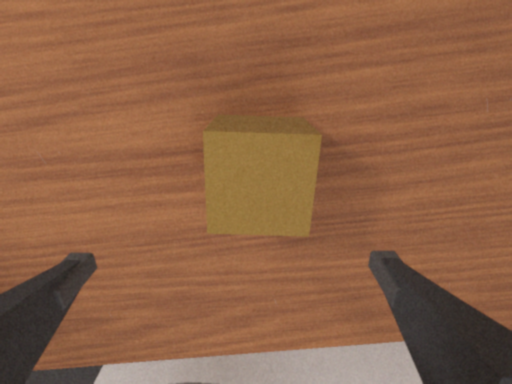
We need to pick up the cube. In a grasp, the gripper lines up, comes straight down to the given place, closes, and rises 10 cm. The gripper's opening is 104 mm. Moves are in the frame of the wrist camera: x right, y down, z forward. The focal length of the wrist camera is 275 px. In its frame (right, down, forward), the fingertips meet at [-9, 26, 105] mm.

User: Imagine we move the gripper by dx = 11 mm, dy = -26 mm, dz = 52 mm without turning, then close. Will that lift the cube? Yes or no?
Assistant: No

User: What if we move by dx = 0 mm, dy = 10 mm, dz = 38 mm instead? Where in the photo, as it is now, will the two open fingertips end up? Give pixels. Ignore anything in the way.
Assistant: [138, 261] and [338, 259]

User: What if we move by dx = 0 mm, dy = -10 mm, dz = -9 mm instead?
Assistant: [83, 237] and [379, 235]

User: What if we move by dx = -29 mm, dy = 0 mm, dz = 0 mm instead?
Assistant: [21, 260] and [293, 258]

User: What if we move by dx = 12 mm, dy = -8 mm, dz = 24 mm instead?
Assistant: [151, 230] and [373, 229]

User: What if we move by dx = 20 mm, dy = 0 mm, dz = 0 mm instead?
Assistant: [148, 261] and [420, 259]

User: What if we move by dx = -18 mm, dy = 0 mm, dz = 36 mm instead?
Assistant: [100, 243] and [303, 241]

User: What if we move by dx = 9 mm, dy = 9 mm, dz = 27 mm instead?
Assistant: [148, 264] and [365, 263]

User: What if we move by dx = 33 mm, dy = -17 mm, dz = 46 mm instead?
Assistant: [205, 209] and [395, 207]
